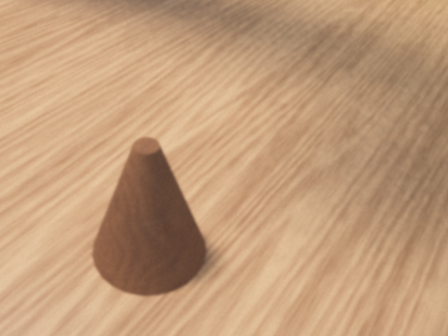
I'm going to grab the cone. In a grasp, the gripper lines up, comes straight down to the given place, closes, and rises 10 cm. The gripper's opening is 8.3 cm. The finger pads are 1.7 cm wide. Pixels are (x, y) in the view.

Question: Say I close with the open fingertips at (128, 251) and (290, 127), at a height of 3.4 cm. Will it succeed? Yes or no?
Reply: No
